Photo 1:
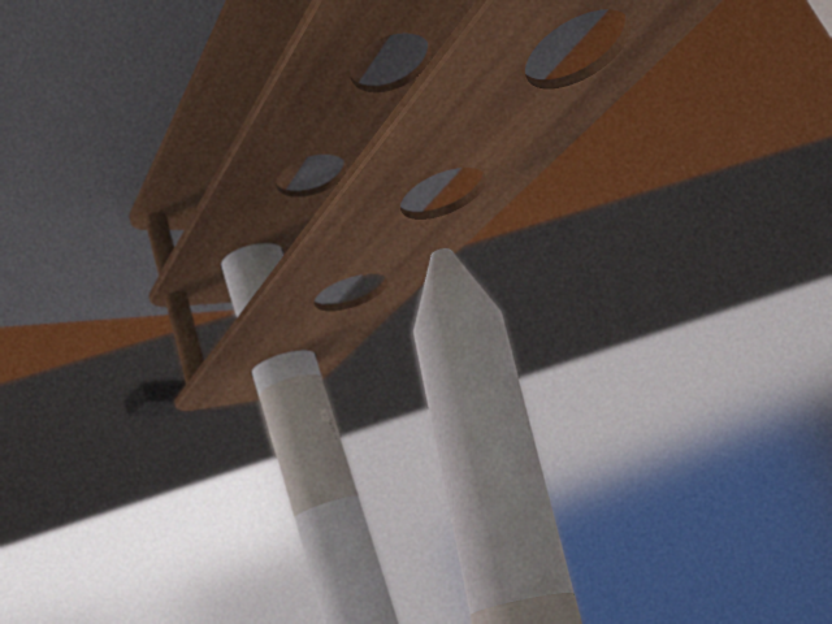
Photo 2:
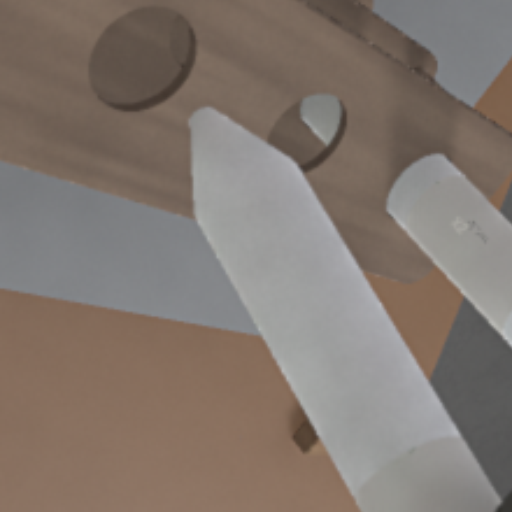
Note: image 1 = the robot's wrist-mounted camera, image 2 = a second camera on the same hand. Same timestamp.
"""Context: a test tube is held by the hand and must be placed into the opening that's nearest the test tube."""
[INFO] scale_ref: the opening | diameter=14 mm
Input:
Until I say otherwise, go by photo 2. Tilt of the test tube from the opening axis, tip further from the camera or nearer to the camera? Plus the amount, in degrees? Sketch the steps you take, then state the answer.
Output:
If it were straight, the test tube would be seen about 48° from end-on
It's seen about 52° from end-on
Its back end leans 52 - 48 = 4° further from the camera, so its tip points nearer to the camera
Answer: nearer, 4°
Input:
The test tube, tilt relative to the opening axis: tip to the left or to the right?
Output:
right
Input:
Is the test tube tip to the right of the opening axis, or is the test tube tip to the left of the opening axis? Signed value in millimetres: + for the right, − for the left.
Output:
+0.8
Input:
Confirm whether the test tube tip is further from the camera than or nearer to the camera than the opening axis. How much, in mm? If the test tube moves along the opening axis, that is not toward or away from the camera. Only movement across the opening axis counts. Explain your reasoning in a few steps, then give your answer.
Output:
Photo 2: tip at (203, 117), opening at (144, 60)
Photo 1: tip at (441, 254), opening at (443, 194)
Let g be the gap along the axis, d the offset away from photo 2's camera, and s the offset to the right in photo 2
s ≈ 0.8 mm
In photo 2 it looks 8.7 mm out along the axis: 0.71 g + 0.71 d = 8.7
In photo 1 it looks -3.7 mm across the axis (right is positive): -0.9 d + 0.44 s = -3.7
Solving: g = 7.8 mm, d = 4.5 mm
Answer: further, 4.5 mm
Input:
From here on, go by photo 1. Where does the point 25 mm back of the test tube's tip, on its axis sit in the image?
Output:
(476, 406)
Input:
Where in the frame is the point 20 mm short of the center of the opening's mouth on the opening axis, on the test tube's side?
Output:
(490, 310)
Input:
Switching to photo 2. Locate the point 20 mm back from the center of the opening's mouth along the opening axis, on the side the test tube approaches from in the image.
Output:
(236, 166)
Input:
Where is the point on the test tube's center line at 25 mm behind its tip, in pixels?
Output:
(298, 280)
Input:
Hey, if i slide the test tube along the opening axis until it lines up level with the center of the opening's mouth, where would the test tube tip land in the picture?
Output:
(168, 78)
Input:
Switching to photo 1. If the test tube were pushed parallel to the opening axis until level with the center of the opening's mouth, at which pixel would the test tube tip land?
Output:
(424, 211)
